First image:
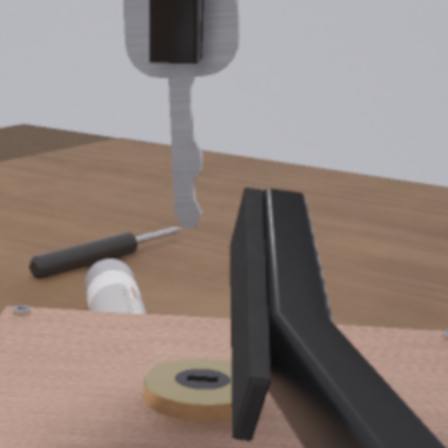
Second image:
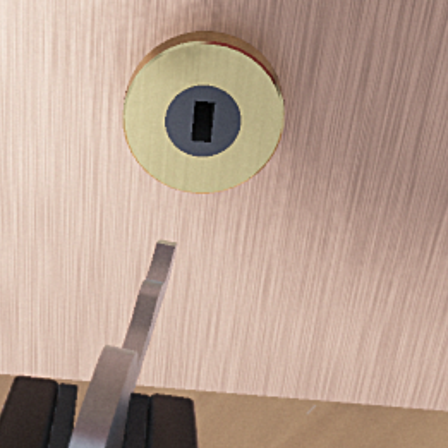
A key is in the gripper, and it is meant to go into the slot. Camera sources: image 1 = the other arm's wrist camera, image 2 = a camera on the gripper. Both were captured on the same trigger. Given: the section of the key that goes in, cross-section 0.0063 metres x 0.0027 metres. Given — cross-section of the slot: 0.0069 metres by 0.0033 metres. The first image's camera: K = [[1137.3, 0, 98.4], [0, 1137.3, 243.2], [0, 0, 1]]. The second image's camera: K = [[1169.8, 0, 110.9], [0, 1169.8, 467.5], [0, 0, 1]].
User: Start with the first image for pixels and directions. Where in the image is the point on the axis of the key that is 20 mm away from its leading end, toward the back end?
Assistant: (186, 134)
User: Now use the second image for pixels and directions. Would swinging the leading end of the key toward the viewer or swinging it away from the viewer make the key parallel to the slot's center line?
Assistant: away
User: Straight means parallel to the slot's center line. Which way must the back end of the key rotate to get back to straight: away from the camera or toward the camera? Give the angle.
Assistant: Toward the camera, 4.6°
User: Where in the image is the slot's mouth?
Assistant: (202, 121)
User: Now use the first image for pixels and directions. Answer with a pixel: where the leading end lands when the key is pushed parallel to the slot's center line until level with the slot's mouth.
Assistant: (187, 371)
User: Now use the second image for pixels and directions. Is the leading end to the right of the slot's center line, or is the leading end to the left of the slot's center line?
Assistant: left
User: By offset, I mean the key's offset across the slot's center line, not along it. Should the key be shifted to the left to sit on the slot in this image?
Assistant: No
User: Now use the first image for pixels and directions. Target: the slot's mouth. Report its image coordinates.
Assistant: (202, 379)
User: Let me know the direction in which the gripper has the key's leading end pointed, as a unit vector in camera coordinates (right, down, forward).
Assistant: [0.06, 0.99, 0.11]
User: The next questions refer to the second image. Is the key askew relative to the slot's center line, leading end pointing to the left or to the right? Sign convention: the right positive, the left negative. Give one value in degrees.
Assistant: 8.4
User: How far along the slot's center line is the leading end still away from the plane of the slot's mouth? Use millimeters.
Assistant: 33 mm
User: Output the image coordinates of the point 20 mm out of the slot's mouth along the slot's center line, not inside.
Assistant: (200, 180)
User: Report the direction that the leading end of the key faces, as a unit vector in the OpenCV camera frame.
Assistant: [0.22, -0.70, 0.68]
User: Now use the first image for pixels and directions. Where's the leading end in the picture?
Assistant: (190, 227)
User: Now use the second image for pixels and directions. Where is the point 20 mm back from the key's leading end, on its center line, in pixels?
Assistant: (138, 333)
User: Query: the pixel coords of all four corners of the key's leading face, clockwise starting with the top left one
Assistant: (159, 238), (177, 242), (175, 253), (157, 249)
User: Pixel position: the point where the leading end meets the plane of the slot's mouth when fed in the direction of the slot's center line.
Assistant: (175, 141)
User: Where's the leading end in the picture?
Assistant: (167, 246)
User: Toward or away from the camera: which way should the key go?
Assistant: Toward the camera
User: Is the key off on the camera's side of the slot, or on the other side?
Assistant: the other side
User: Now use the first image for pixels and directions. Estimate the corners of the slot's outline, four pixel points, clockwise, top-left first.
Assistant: (187, 375), (218, 377), (217, 382), (186, 380)
